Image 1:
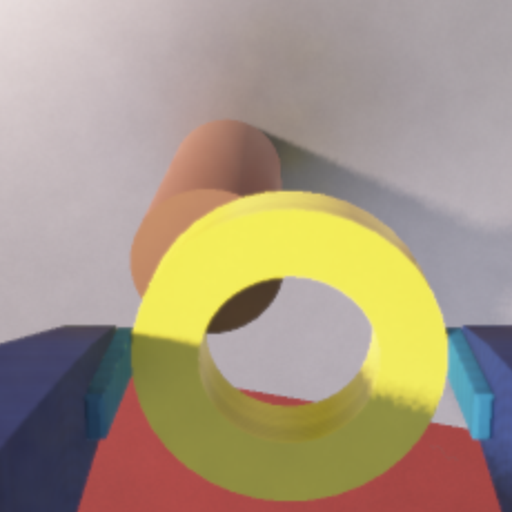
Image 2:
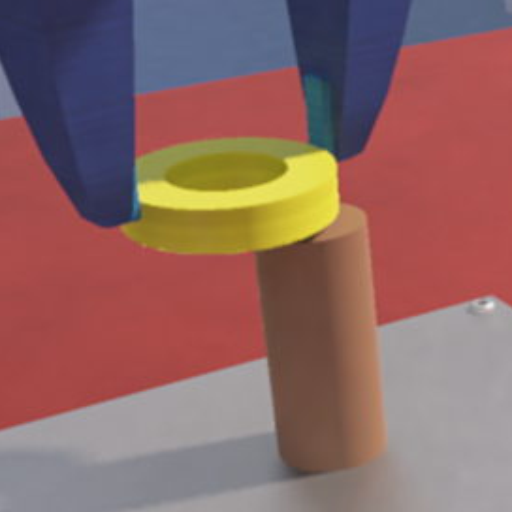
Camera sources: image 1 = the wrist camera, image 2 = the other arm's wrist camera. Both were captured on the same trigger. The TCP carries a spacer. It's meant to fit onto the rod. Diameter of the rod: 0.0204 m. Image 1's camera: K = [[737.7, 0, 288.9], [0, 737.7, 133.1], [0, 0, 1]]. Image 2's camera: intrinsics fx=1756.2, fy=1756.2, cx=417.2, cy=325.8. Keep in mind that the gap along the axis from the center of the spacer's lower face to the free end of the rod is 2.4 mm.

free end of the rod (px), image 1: (207, 263)
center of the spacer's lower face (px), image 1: (289, 330)
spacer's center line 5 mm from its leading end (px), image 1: (289, 349)
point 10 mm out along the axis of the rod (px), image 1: (200, 296)
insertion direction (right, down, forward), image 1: [-0.03, -0.22, 0.98]
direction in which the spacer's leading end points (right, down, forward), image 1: [0.00, -0.20, 0.98]
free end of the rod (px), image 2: (308, 222)
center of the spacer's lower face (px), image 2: (229, 215)
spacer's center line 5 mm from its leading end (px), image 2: (227, 188)
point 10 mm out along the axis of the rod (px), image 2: (303, 168)
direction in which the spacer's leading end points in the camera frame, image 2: [0.04, 0.91, 0.40]
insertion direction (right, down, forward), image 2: [0.08, 0.91, 0.40]
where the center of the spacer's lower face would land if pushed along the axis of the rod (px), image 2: (231, 228)
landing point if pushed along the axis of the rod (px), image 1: (288, 322)
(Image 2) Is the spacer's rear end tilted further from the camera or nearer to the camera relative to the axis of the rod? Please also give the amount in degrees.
0°
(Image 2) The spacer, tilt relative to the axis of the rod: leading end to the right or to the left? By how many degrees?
2° left
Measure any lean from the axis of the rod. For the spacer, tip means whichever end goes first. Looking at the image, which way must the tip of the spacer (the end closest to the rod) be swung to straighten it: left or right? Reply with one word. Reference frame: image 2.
right
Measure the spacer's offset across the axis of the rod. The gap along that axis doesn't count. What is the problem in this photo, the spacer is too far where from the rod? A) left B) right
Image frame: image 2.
A
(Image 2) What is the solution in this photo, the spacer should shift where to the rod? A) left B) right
B
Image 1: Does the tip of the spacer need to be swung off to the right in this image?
No.
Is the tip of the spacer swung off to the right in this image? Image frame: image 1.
Yes.
